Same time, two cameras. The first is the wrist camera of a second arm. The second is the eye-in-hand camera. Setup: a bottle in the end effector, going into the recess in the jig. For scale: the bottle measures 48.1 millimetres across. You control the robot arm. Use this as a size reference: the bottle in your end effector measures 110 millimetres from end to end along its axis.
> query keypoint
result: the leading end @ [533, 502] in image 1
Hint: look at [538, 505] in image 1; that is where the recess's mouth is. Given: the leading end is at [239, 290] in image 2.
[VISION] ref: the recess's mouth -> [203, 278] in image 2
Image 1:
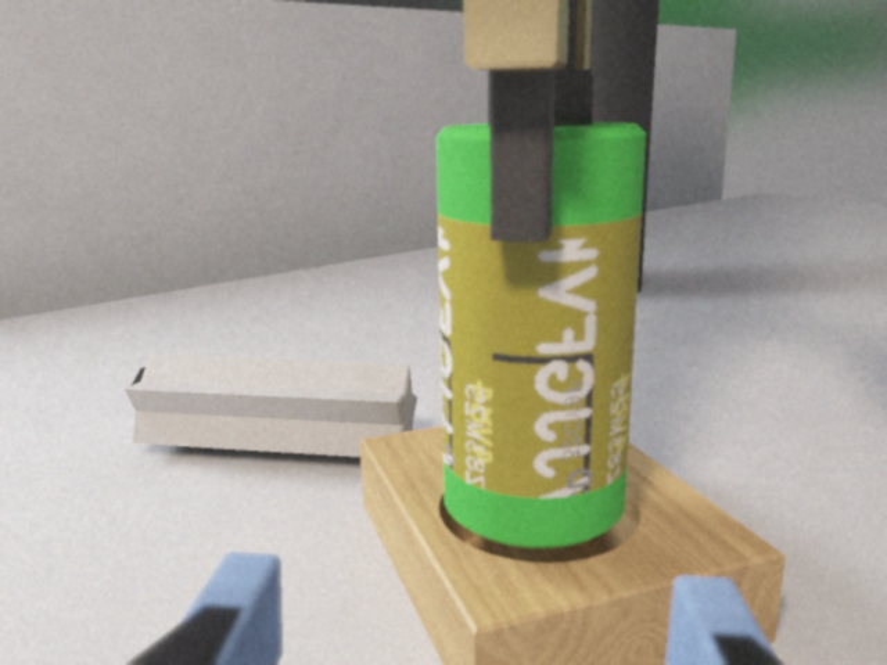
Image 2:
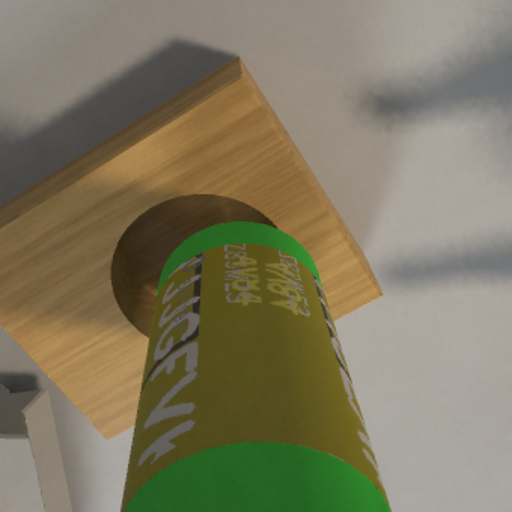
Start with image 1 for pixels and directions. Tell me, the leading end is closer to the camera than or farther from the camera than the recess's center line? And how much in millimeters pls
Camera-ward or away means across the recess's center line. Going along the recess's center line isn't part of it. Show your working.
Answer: Image 1: leading end at [533, 502], recess at [538, 505]
Image 2: leading end at [239, 290], recess at [203, 278]
Let g be the gap along the axis, d the offset away from image 1's camera, and s the offset to the right in image 1
s ≈ -1.3 mm
In image 1 it looks 0.7 mm out along the axis: 0.87 g + 0.49 d = 0.7
In image 2 it looks 11.0 mm across the axis (right is positive): -0.99 d - 0.15 s = 11.0
Solving: g = 7.0 mm, d = -10.9 mm
Answer: Closer, 10.9 mm

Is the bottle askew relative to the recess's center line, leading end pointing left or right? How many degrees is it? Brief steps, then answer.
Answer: Leading end at [533, 502]
50 mm back along its center line: [536, 324]
If it were straight, that would be at [536, 324]
The difference has a component of 0.0 px right
At about 4.01 px/mm, that's 0.0 / 4.01 = 0.0 mm
Its tail end leans asin(0.0 / 50) = 0° that way
Answer: 0 deg

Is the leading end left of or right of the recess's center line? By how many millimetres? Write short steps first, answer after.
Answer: Leading end at [533, 502], recess at [538, 505]
Gap along the axis ≈ 7.0 mm
Pushed straight in, it lands at [533, 525]
Its miss has a component of 4.5 px left
Scale that way ≈ 3.61 px/mm
Offset = 4.5 / 3.61 = 1.2 mm
Answer: Left, 1.2 mm
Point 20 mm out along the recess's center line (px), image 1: [539, 441]
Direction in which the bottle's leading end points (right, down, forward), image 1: [0.02, 0.96, 0.29]
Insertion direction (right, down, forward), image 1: [0.02, 0.96, 0.29]
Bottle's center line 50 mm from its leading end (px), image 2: [247, 420]
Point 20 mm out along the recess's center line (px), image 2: [201, 317]
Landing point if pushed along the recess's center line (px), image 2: [238, 278]
